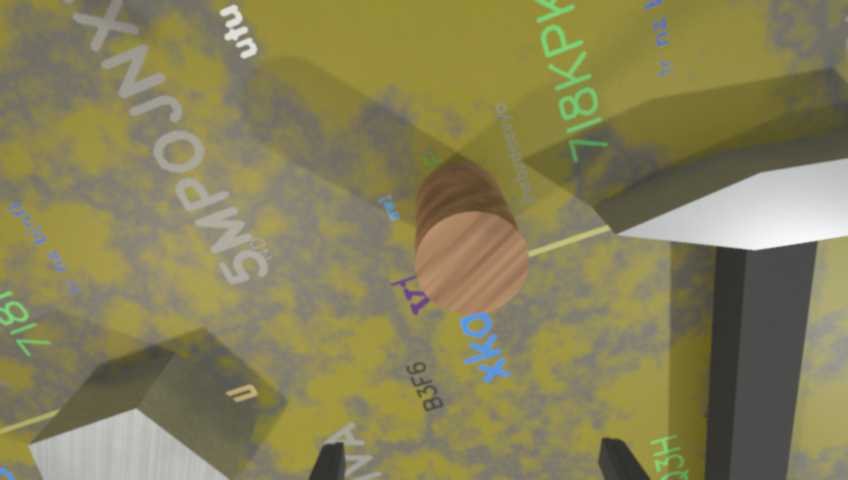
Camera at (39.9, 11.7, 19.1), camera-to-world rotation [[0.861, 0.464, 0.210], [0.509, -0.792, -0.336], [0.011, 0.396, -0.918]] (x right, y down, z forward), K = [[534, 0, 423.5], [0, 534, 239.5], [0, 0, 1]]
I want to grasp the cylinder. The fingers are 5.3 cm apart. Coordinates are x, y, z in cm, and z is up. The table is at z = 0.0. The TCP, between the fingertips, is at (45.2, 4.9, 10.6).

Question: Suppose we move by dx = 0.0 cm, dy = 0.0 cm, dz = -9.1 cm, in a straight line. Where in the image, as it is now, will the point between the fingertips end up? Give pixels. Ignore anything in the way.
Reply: (448, 261)

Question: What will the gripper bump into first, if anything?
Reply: Nothing
